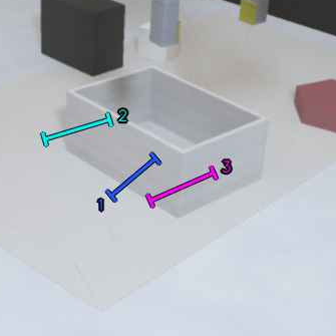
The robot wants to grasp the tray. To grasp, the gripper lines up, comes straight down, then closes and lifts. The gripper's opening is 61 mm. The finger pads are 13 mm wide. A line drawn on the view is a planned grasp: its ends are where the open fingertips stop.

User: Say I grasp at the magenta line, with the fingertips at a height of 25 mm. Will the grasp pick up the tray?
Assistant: No
